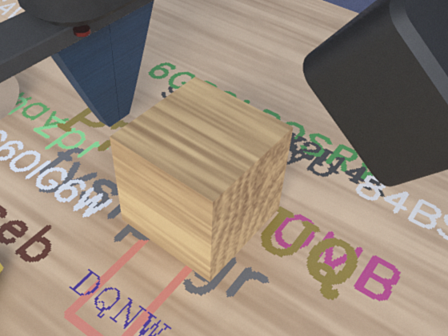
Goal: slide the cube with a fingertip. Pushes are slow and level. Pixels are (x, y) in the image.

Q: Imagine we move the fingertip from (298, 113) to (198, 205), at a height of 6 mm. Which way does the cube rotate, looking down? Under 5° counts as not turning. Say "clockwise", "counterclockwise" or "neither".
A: neither
